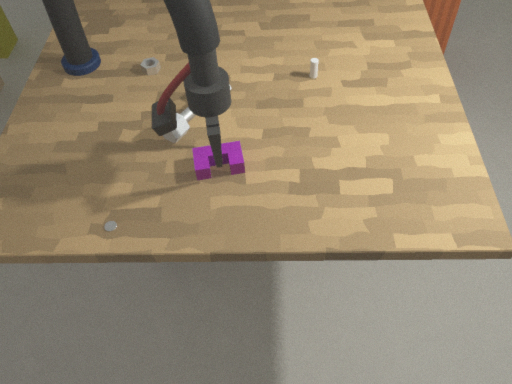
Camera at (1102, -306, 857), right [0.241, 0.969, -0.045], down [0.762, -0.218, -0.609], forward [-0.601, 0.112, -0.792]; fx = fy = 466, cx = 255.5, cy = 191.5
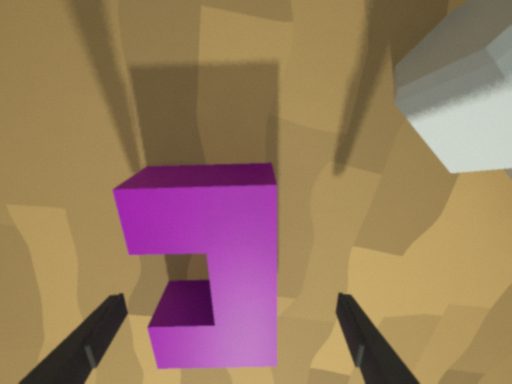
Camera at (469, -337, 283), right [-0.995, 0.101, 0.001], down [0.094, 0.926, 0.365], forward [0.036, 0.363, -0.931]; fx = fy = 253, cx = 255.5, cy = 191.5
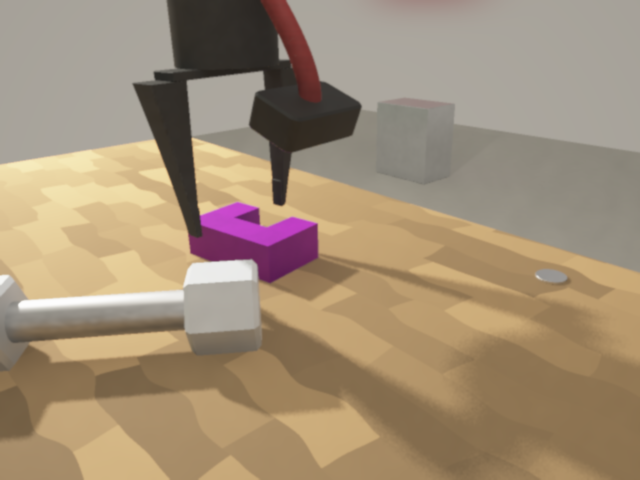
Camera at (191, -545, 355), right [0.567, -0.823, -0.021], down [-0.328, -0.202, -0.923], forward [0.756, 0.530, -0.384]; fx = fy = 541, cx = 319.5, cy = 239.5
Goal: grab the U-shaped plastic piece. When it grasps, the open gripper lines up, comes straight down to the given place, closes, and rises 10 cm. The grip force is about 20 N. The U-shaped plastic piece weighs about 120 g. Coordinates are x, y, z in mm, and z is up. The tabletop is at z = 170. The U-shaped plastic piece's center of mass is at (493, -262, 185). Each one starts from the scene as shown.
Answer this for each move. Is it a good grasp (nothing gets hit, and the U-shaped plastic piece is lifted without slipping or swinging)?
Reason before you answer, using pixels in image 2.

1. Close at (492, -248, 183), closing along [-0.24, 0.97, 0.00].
Open fingertips: (192, 216) and (256, 343)
Their height above the table: 13 mm
Way in: a finger hits the U-shaped plastic piece at (168, 238).
Answer: No

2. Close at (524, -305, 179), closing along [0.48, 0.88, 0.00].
Open fingertips: (118, 257) and (162, 87)
Their height above the table: 9 mm
Way in: clear.
The fingers overlap it by 21 mm from their tips.
They meet a corner or a slope.
That's too steep for friction to hold.
Answer: No

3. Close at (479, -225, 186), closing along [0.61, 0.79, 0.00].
Open fingertips: (219, 371) and (307, 269)
Their height above the table: 16 mm
Way in: clear.
The fingers overlap it by 14 mm from their tips.
They meet a corner or a slope.
That's too steep for friction to hold.
Answer: No

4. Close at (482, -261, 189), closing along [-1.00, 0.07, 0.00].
Open fingertips: (153, 275) and (336, 271)
Their height above the table: 19 mm
Way in: clear.
The fingers overlap it by 11 mm from their tips.
Width at the pads: 26 mm
Once gripped, the pads press on it head-on.
Weight: about 120 g
Center of mass: (221, 268), 12 mm horizontally from the middle of where it's gripped
The pads can hold that.
Answer: Yes

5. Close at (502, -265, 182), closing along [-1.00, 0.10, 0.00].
Open fingertips: (114, 259) and (290, 258)
Their height above the table: 12 mm
Way in: clear.
The fingers overlap it by 18 mm from their tips.
Width at the pads: 27 mm
Once gripped, the pads press on it head-on.
Weight: about 120 g
Center of mass: (221, 268), 11 mm horizontally from the middle of where it's gripped
The pads can hold that.
Answer: Yes

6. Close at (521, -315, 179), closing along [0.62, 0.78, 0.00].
Open fingertips: (103, 233) and (183, 69)
Their height above the table: 9 mm
Way in: clear.
The fingers overlap it by 22 mm from their tips.
They only catch its edge, so the first finger pushes it aside.
Answer: No
